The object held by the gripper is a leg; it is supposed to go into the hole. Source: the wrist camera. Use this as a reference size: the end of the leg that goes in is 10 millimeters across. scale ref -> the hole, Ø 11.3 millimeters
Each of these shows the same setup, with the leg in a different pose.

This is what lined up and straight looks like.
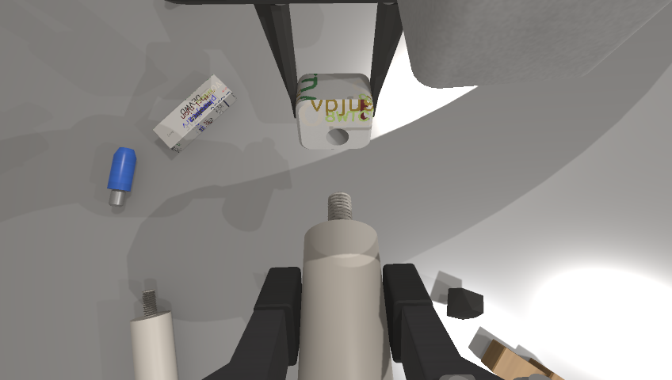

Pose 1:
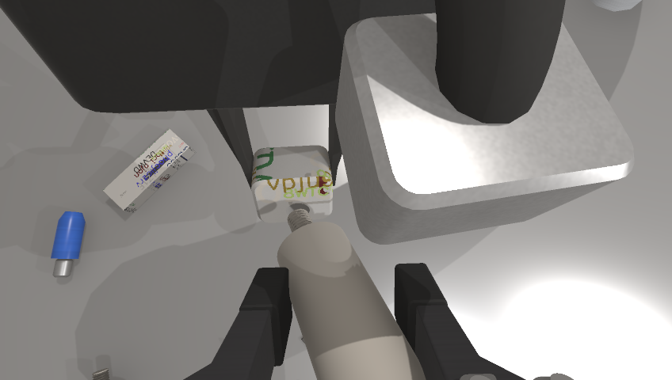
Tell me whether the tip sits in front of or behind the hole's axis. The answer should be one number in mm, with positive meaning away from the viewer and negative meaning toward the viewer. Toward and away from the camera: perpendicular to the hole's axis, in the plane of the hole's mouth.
-9.0
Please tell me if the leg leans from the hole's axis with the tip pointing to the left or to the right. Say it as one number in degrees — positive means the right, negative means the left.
-14.9
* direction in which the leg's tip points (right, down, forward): [-0.38, -0.58, 0.72]
